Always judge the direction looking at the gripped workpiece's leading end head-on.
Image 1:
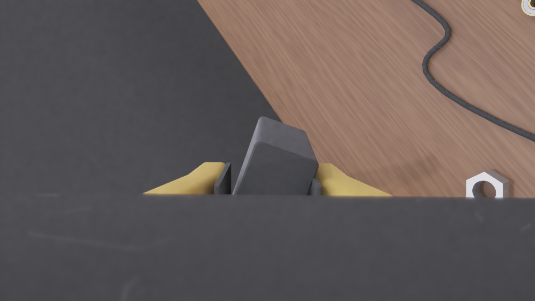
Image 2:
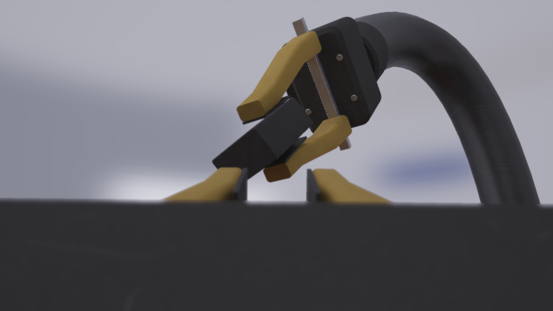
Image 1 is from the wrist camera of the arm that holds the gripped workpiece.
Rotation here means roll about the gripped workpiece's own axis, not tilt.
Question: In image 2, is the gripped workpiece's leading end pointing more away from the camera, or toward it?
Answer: Toward
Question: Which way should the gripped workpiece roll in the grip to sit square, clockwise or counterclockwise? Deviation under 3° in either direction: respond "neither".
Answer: Clockwise
